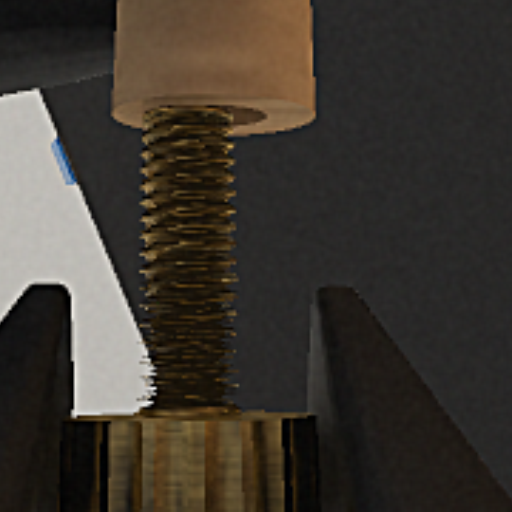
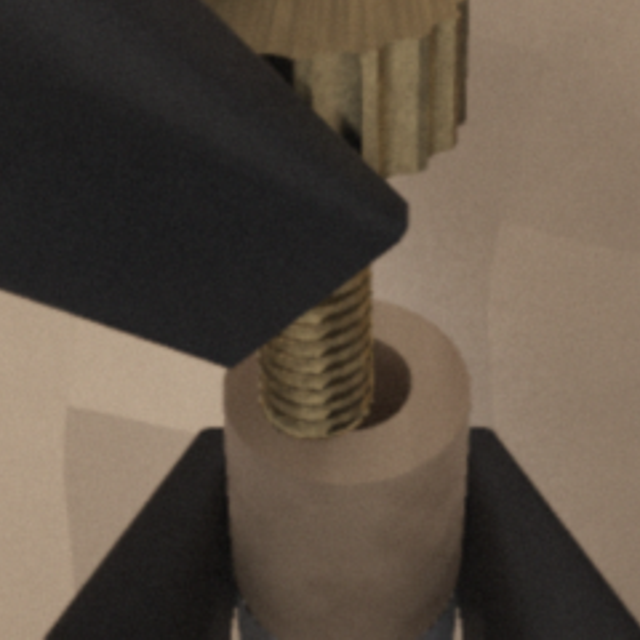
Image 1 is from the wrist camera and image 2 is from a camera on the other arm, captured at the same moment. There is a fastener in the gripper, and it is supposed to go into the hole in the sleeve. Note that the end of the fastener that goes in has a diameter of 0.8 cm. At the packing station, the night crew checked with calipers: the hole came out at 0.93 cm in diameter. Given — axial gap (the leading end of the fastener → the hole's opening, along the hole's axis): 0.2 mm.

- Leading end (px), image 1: (187, 114)
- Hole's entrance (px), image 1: (213, 116)
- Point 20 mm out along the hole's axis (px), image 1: (212, 377)
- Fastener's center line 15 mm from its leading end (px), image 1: (188, 308)
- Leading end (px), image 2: (317, 399)
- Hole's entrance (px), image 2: (346, 379)
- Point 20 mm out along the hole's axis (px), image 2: (346, 134)
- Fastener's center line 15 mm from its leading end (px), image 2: (310, 213)
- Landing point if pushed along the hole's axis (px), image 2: (317, 401)
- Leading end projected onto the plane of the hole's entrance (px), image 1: (187, 111)

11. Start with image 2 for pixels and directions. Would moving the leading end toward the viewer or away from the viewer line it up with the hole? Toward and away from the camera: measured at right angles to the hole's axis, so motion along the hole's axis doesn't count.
Away

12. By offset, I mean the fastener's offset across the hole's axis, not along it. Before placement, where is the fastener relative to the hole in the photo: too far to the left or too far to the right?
It's too far to the left.

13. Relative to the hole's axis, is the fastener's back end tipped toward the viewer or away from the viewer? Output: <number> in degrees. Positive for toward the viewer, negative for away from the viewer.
-1

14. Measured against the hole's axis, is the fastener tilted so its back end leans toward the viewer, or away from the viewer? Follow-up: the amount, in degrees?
1° away

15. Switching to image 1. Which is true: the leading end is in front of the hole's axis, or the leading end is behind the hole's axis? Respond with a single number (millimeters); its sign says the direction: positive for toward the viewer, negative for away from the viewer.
+1.9

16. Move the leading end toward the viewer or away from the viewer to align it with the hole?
Away
